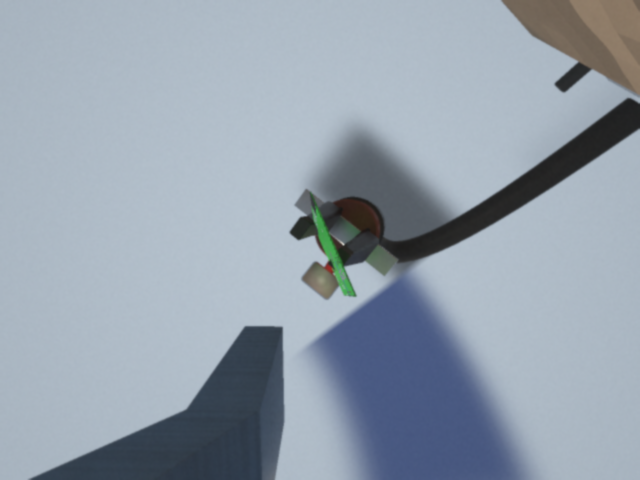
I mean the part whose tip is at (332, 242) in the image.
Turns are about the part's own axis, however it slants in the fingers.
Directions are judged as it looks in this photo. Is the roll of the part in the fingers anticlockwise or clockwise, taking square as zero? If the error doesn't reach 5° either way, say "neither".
Clockwise
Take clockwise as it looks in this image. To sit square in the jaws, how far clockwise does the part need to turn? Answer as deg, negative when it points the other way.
-28
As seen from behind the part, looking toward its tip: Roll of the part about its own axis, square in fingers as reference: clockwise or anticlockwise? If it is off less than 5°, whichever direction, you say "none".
Anticlockwise
